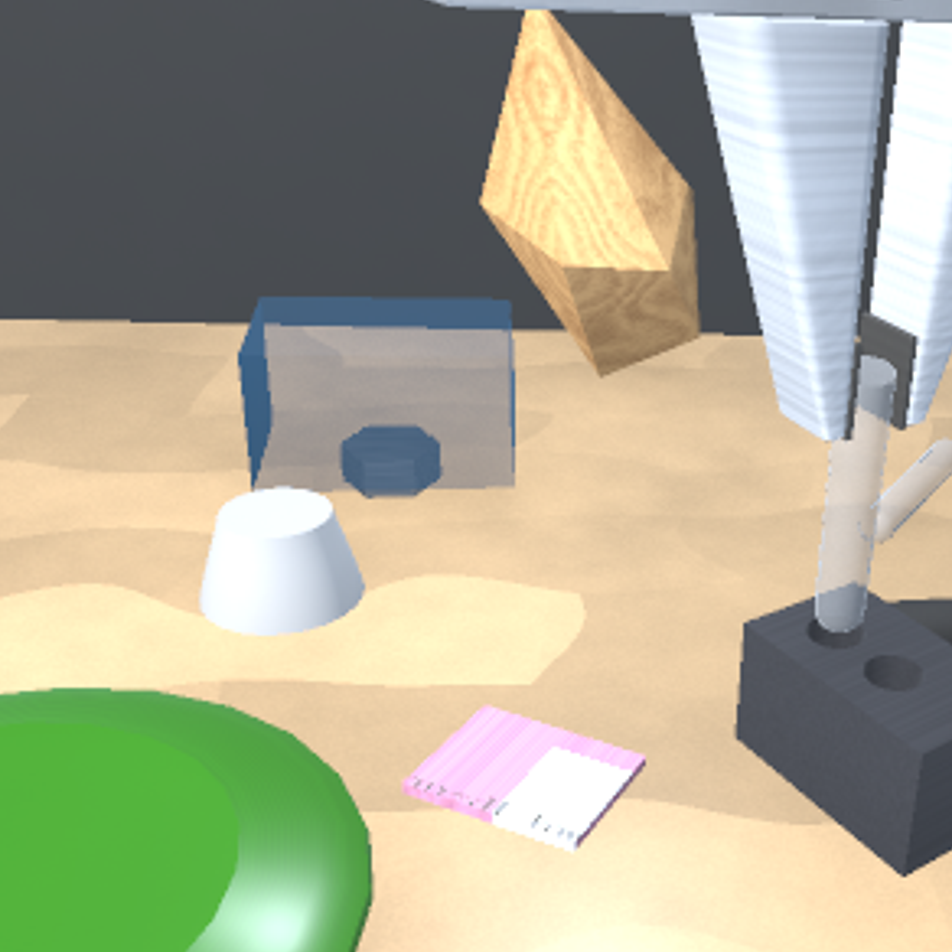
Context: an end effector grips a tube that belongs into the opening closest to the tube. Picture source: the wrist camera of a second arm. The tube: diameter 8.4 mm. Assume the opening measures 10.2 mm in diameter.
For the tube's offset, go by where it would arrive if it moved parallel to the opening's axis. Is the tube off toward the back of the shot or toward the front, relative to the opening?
Toward the front
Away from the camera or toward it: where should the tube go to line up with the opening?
Away from it
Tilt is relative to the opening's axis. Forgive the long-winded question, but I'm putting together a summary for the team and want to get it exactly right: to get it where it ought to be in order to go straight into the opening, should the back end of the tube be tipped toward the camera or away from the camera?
Away
